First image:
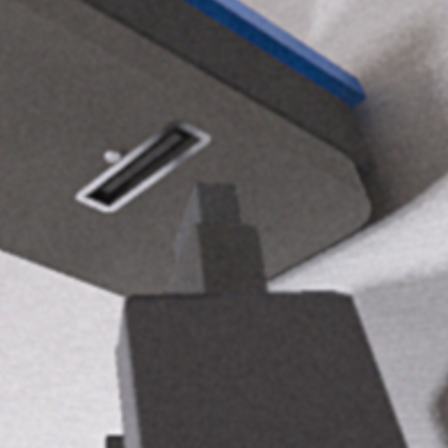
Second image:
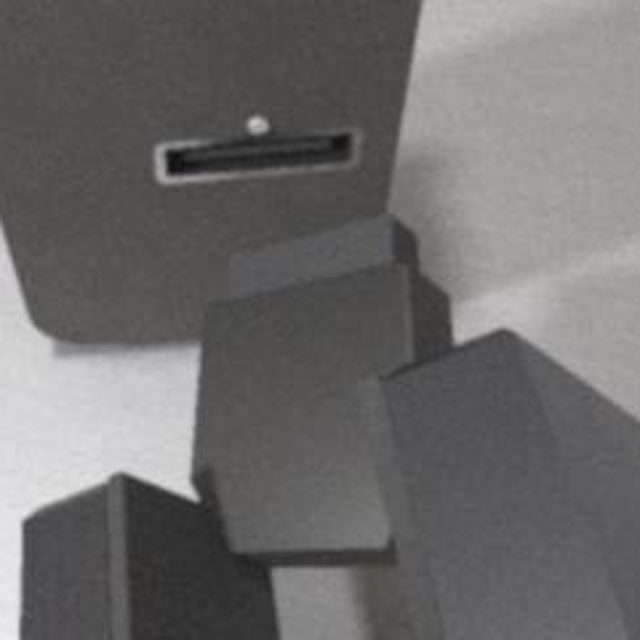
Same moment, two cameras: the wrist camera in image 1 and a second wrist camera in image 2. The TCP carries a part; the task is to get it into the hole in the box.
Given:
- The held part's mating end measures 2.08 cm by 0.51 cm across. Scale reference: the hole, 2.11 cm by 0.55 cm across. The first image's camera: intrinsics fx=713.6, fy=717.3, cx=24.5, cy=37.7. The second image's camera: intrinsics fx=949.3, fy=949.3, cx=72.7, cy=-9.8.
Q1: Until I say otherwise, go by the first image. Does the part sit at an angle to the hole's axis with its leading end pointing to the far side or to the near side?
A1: near side

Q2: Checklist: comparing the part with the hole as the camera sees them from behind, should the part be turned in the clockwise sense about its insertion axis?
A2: Yes

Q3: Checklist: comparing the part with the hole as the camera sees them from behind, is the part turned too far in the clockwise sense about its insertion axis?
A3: No

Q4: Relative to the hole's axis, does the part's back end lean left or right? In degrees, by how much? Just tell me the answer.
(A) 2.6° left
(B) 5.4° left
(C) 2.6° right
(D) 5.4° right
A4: B

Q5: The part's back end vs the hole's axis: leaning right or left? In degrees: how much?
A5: 5.4° left

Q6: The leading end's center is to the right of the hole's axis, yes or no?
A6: yes

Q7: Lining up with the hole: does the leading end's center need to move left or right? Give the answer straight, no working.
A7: left

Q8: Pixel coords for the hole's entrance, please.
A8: (140, 169)

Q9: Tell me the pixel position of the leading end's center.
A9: (202, 212)

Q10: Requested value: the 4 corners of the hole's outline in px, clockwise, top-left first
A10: (82, 196), (176, 124), (203, 139), (109, 207)

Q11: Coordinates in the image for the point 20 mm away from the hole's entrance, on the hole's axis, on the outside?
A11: (160, 292)

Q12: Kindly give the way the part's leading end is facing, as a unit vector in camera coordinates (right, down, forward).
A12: [0.04, -0.81, 0.59]

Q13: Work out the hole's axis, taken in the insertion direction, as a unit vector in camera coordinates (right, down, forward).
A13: [-0.01, -0.68, 0.74]

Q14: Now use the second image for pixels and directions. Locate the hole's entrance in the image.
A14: (257, 155)

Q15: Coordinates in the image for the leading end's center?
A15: (318, 244)

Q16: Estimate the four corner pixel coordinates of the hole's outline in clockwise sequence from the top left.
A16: (163, 148), (354, 132), (350, 162), (166, 177)

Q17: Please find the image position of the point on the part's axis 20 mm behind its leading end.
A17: (319, 434)

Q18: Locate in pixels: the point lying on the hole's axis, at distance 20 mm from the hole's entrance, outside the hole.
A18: (289, 319)

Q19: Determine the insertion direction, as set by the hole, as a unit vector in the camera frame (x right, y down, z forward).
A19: [-0.01, -0.68, 0.74]

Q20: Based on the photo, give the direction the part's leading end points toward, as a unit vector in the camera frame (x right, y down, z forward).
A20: [0.17, -0.74, 0.66]

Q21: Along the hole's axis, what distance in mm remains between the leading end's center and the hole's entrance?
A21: 8.6 mm

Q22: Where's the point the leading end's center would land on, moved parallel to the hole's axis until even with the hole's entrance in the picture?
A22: (303, 180)

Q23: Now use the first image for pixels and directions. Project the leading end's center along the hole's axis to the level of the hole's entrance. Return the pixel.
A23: (191, 163)

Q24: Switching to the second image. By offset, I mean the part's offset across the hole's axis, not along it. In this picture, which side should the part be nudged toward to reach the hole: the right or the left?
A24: It should be nudged toward the left.

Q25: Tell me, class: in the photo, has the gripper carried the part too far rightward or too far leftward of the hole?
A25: It has carried it too far rightward.

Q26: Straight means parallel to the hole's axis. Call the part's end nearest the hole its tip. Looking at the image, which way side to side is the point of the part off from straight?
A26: Right

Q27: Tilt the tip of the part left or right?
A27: Left
